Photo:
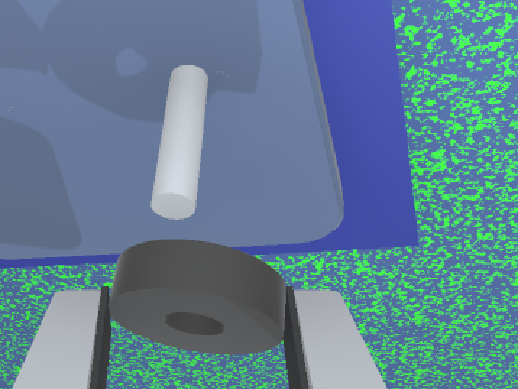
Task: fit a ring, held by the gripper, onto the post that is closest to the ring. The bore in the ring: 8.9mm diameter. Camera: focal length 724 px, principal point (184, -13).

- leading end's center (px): (200, 276)
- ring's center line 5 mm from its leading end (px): (196, 310)
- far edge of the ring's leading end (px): (197, 305)
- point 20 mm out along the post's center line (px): (155, 349)
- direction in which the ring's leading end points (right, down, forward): [0.15, -0.73, 0.67]
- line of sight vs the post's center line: 56.4°
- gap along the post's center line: 3.2 mm
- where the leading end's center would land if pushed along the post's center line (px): (202, 256)
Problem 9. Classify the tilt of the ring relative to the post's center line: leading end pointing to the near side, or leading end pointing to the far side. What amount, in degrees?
near side, 8.2°
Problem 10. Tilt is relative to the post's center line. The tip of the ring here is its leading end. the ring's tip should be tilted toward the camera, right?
no
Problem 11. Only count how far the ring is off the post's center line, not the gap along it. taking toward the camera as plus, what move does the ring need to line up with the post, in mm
+12.1 mm
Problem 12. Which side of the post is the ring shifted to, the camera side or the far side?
The far side, 12.1 mm.
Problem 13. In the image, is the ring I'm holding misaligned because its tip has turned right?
Yes
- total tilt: 8.7°
